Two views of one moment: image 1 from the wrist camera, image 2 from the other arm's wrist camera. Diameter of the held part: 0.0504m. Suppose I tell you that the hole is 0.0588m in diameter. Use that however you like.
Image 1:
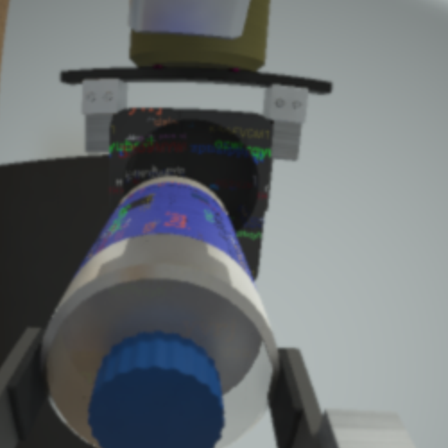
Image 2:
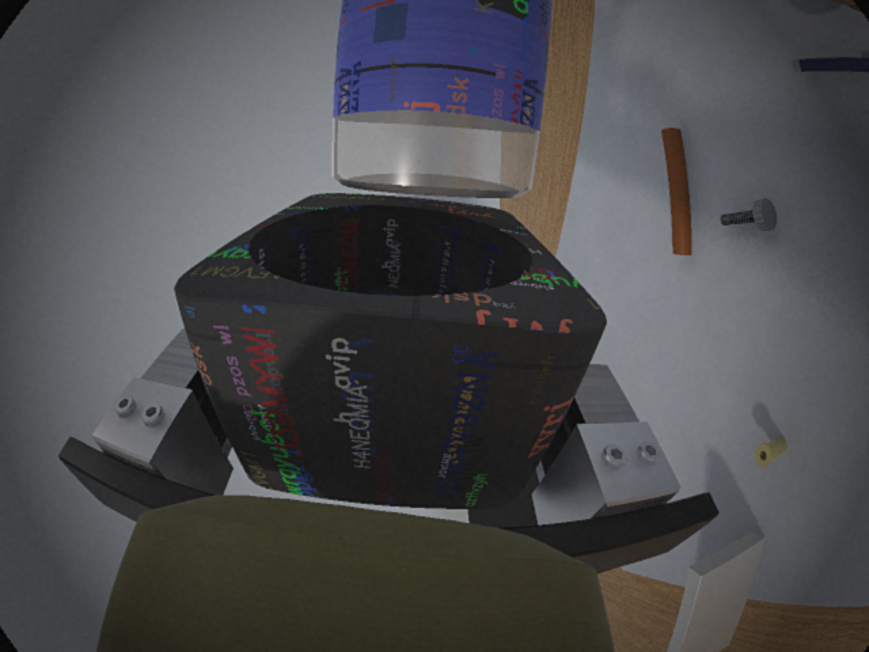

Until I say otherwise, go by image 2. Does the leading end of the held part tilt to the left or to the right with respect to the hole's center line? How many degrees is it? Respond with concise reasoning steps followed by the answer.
Leading end at (432, 182)
30 mm back along its center line: (441, 69)
If it were straight, that would be at (446, 70)
The difference has a component of 5.6 px to the left
At about 4.12 px/mm, that's 5.6 / 4.12 = 1.4 mm
Its back end leans asin(1.4 / 30) = 3° that way, so its leading end points to the right
Answer: 3° right
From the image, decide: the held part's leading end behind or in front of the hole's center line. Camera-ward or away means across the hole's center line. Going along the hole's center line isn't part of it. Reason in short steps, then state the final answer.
Leading end at (432, 182), hole at (392, 232)
Gap along the axis ≈ 9.2 mm
Pushed straight in, it lands at (428, 216)
Its miss has a component of 19.4 px away from the viewer
Scale that way ≈ 1.01 px/mm
Offset = 19.4 / 1.01 = 19.2 mm
Answer: Behind
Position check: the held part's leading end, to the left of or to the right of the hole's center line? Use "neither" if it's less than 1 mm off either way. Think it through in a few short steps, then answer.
Leading end at (432, 182), hole at (392, 232)
Gap along the axis ≈ 9.2 mm
Pushed straight in, it lands at (428, 216)
Its miss has a component of 33.9 px to the right
Scale that way ≈ 4.23 px/mm
Offset = 33.9 / 4.23 = 8.0 mm
Answer: Right
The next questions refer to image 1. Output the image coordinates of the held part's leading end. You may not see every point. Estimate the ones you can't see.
(170, 234)
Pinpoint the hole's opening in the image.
(190, 186)
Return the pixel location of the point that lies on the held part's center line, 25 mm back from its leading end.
(168, 252)
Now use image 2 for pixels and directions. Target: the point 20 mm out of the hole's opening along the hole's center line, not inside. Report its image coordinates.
(400, 137)
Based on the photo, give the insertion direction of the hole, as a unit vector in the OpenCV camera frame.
[-0.12, 0.84, 0.54]
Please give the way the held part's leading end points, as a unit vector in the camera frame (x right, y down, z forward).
[-0.08, 0.84, 0.54]
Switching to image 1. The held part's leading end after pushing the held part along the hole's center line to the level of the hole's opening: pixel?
(172, 228)
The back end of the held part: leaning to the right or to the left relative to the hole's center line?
Right
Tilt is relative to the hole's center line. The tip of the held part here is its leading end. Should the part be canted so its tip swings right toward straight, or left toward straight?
Right
